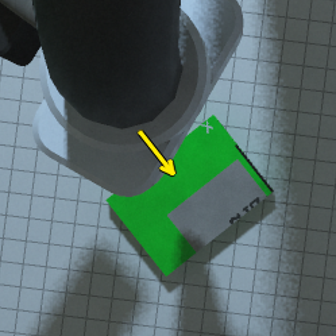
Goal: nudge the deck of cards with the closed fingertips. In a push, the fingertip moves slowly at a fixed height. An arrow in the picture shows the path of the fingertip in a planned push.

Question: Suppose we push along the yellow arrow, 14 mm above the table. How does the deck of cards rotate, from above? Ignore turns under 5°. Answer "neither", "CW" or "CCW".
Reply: neither
